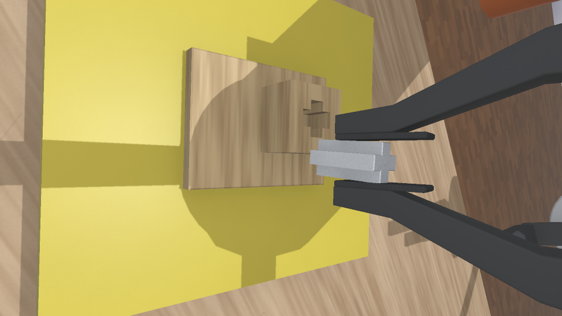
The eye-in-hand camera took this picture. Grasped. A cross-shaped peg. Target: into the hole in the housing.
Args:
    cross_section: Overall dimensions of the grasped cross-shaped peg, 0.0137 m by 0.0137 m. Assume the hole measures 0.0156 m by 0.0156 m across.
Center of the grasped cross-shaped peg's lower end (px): (321, 157)
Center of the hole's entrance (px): (316, 119)
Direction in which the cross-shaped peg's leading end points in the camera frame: [-0.67, -0.07, 0.74]
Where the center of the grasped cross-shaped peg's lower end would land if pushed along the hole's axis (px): (306, 156)
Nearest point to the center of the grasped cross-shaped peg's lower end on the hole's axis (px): (331, 117)
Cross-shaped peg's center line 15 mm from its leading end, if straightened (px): (351, 157)
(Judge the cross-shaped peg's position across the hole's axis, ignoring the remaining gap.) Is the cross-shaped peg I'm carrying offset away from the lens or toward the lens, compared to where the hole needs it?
It's offset toward the lens.
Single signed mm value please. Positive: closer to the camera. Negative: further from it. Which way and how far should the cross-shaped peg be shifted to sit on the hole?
-7
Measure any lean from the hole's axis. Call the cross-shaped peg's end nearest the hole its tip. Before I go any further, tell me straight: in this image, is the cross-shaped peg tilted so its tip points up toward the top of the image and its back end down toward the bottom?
Yes
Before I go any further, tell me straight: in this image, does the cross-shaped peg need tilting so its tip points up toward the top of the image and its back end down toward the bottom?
No
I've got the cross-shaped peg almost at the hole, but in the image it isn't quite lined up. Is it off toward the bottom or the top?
bottom
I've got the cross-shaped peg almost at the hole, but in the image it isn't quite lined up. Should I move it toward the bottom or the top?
top
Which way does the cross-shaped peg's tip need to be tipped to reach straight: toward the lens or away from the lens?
Away from the lens, by 5°.
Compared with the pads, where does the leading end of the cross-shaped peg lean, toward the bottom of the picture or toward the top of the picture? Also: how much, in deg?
3° up
